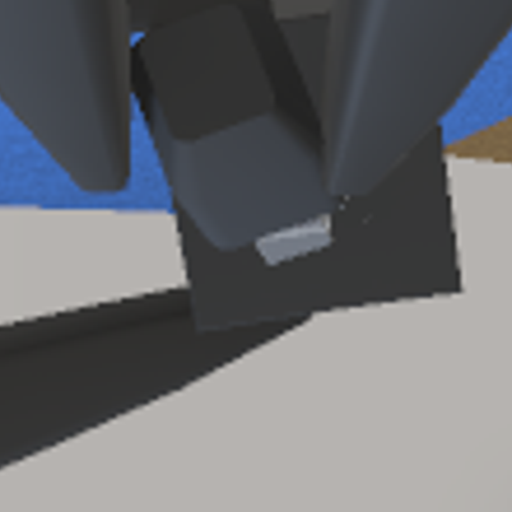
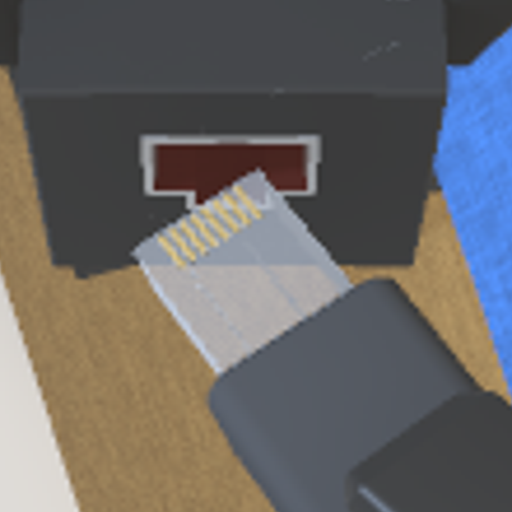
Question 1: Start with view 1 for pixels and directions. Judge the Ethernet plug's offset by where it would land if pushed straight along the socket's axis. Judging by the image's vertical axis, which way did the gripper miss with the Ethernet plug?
Down

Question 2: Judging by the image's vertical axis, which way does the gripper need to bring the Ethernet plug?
Up

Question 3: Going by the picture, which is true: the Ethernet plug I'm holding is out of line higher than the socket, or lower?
lower

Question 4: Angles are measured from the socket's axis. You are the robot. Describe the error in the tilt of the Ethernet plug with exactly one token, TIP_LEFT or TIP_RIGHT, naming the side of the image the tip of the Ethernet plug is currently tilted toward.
TIP_RIGHT

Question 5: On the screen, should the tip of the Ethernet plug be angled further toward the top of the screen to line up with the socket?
Yes

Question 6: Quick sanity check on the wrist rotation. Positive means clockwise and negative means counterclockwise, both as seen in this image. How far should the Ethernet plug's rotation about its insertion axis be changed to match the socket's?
12°
